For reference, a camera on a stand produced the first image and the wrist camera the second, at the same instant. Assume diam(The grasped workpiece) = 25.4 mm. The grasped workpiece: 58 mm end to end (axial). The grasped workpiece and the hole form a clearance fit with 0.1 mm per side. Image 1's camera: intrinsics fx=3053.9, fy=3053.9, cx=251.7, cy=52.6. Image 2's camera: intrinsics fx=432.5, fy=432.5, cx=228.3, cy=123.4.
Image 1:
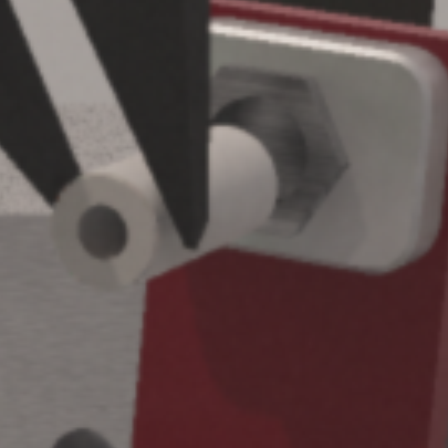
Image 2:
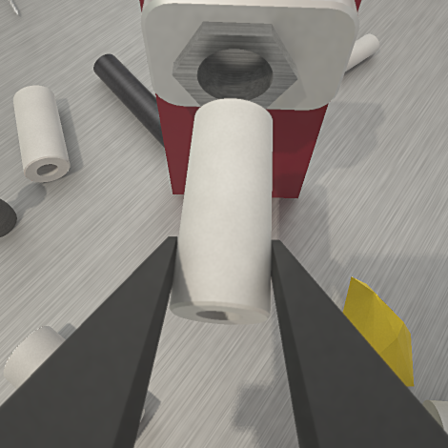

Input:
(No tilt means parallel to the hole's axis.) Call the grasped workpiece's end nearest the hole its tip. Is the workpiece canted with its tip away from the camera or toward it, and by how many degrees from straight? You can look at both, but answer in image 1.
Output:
Tip toward the camera, 3°

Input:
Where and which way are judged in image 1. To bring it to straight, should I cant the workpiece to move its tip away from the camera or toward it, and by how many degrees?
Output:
Tip away from the camera, 3°

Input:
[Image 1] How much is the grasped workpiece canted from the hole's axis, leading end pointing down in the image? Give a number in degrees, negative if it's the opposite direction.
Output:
-2

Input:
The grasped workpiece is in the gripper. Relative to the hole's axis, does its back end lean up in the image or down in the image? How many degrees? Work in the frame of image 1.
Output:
Down, 2°

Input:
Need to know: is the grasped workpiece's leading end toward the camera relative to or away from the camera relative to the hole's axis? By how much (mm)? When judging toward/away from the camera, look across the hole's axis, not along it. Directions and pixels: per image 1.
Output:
Away, 2.1 mm

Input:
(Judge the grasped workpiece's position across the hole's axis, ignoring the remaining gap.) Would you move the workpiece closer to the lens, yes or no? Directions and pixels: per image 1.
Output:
Yes

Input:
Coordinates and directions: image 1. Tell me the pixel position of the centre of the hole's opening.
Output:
(254, 151)

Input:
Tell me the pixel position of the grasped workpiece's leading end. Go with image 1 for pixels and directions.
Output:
(226, 181)

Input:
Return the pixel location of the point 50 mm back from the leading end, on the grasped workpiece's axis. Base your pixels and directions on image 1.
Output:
(121, 224)

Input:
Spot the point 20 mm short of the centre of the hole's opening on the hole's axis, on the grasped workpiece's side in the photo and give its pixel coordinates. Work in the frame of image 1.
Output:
(219, 162)

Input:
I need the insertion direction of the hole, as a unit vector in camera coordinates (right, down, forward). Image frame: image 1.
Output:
[0.39, -0.09, 0.92]

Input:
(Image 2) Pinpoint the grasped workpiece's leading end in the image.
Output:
(233, 122)

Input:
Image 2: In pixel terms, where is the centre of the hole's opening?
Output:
(235, 77)

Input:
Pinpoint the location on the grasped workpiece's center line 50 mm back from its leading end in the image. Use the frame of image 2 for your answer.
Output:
(221, 281)

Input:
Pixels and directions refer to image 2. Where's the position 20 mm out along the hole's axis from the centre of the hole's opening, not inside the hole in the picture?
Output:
(233, 124)

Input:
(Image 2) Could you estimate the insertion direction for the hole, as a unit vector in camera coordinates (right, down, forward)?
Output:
[0.03, -0.80, 0.61]

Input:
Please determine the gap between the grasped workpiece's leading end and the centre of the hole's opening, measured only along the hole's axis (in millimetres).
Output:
15.3 mm

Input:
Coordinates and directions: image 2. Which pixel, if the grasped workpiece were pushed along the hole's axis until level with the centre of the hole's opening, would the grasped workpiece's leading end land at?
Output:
(234, 87)

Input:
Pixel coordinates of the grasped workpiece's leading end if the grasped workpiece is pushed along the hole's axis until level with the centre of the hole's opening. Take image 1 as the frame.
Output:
(252, 173)

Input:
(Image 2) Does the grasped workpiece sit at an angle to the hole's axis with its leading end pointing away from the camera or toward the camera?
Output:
Toward

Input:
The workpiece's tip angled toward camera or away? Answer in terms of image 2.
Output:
toward

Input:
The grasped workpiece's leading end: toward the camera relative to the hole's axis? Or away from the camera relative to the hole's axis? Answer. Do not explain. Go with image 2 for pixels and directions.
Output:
Away

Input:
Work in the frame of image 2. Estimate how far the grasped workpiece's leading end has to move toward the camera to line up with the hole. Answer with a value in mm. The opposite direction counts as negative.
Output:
5.0
